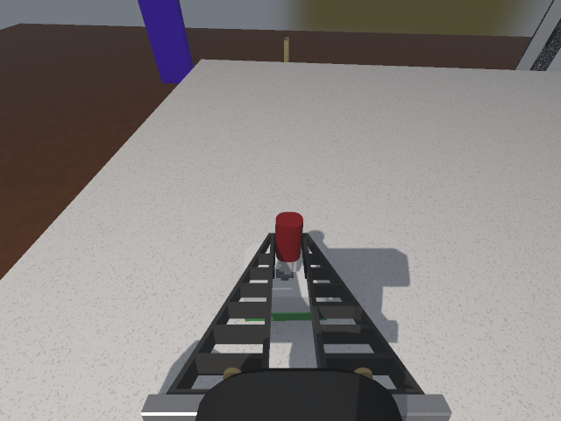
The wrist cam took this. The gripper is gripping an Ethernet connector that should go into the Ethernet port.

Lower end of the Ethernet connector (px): [287, 267]
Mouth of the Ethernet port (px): [284, 273]
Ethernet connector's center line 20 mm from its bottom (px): [288, 250]
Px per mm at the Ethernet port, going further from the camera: 1.2
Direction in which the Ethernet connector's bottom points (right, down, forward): [-0.01, 0.71, 0.70]
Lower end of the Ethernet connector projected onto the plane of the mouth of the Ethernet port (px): [287, 275]
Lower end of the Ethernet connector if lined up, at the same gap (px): [284, 265]
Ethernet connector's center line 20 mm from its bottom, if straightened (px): [287, 250]
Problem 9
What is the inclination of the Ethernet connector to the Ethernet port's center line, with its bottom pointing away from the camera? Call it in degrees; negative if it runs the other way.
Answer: -0.4
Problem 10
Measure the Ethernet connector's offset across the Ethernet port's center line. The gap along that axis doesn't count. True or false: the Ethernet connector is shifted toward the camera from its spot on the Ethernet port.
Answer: True
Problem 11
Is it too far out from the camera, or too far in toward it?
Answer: Too far in toward the camera, 1.6 mm.
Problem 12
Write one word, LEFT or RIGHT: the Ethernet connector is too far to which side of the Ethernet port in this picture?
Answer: RIGHT
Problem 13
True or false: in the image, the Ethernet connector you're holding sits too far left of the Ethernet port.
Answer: False
